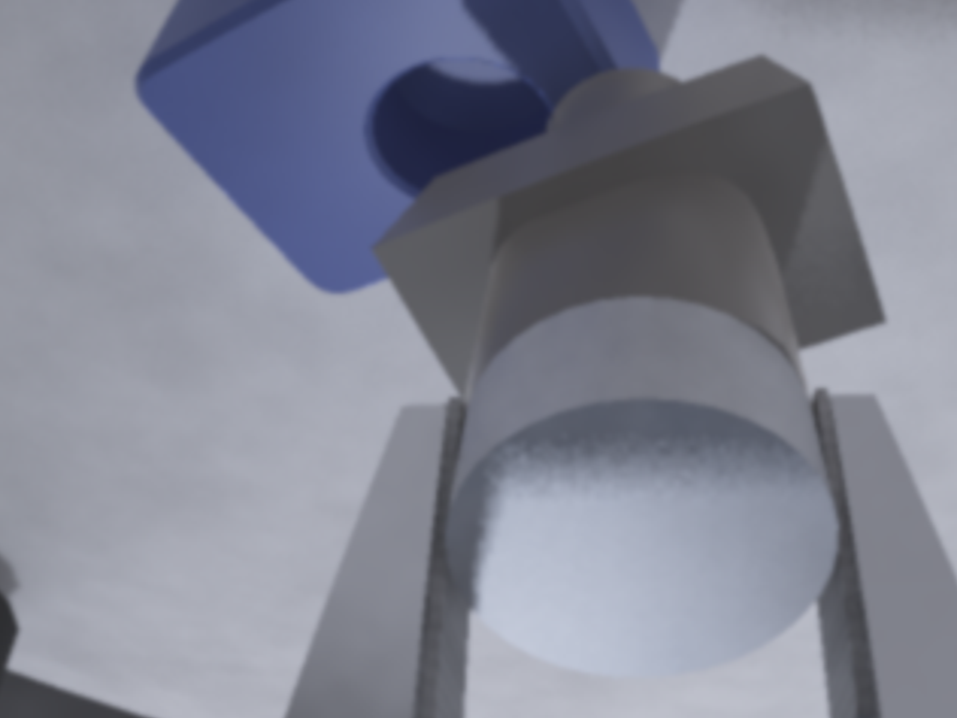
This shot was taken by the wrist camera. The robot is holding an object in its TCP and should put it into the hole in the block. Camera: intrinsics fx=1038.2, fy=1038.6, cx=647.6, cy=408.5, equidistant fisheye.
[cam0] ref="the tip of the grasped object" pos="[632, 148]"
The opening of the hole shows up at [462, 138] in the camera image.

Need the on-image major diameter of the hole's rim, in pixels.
184 px
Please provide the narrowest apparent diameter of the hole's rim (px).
141 px
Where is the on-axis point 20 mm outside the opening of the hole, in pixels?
[446, 242]
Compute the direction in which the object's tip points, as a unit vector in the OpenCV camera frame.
[-0.02, -0.61, 0.79]
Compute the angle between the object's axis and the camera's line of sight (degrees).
23°
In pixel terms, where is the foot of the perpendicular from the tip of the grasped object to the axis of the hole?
[460, 154]
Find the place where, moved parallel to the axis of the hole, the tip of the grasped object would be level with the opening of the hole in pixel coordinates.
[631, 132]
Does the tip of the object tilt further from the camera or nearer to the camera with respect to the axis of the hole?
Further
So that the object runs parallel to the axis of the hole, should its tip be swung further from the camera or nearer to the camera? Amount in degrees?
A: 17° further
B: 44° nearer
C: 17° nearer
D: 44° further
C
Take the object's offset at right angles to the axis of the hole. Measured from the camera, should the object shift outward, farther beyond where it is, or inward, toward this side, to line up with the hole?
Outward
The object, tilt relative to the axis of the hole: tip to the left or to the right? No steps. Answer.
Right
